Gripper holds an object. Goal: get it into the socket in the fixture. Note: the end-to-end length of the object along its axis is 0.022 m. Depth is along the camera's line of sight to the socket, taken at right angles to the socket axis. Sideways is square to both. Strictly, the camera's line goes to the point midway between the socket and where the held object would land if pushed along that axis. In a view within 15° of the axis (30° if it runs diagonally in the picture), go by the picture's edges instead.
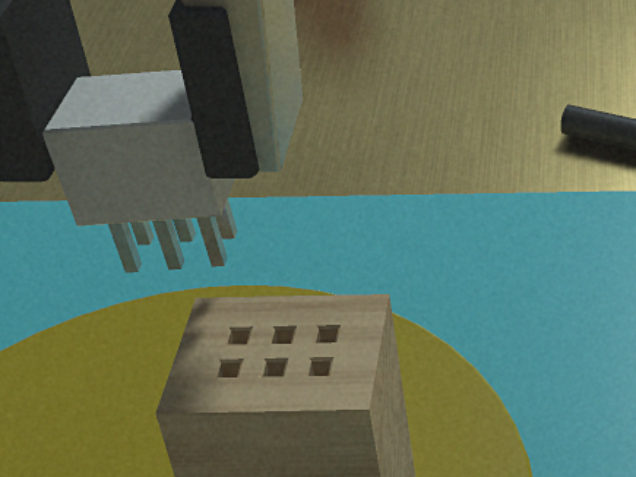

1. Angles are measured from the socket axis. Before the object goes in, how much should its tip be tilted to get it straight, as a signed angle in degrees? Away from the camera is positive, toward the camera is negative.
+4°
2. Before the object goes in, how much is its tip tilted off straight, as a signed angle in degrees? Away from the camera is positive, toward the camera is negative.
-4°
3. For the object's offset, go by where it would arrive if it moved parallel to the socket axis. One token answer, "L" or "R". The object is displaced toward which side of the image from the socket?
L
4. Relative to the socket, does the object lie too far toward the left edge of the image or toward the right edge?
It lies too far toward the left edge.
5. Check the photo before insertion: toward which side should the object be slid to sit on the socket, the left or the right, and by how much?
The right, 7.7 mm
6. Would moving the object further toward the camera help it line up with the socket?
Yes
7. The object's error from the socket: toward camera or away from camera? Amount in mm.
Away from camera, 15.2 mm.
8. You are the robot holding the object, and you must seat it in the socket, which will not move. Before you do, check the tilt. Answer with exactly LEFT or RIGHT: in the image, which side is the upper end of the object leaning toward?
LEFT
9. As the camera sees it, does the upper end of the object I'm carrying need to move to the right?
Yes
